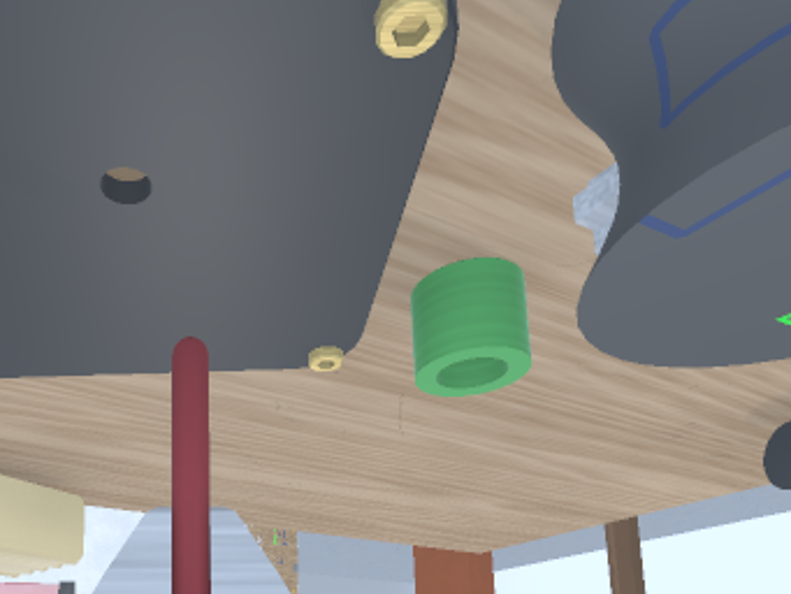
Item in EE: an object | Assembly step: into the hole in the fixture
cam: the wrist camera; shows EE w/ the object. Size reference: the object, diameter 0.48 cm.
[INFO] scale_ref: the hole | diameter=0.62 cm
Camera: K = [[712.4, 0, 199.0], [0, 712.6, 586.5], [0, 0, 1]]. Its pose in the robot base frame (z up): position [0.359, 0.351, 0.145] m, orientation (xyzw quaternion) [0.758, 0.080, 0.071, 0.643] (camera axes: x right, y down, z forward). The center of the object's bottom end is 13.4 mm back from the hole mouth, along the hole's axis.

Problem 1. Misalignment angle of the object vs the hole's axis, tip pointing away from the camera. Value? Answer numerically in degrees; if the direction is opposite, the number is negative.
0

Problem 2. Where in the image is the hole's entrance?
(126, 186)

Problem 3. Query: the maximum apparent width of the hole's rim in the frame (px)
52 px

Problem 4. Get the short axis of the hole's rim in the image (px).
37 px

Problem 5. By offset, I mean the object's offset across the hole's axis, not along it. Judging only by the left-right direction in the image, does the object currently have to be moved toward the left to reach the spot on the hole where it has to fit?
Yes

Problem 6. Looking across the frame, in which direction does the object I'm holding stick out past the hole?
To the right.

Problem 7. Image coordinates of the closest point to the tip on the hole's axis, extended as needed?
(124, 290)

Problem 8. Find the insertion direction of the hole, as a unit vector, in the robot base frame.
[0.00, 0.00, -1.00]

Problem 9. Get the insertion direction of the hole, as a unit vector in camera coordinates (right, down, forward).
[-0.01, -0.99, 0.16]

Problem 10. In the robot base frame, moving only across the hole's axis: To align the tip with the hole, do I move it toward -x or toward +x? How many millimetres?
-x, 9.7 mm

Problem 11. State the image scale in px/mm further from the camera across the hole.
6.0

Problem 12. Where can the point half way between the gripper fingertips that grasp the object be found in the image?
(191, 515)

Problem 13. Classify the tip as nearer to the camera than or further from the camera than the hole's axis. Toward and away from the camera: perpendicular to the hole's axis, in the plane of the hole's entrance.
further

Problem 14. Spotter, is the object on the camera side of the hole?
No

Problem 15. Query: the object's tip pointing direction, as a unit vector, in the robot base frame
[0.00, 0.00, -1.00]

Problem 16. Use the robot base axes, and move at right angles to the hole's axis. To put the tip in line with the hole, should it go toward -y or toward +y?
+y

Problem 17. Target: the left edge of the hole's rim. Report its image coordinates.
(99, 185)
